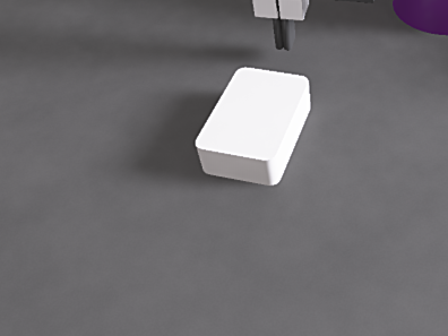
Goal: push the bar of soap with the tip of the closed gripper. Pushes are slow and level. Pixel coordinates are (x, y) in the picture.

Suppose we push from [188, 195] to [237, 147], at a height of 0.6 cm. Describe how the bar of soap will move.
It slides along with almost no turn.
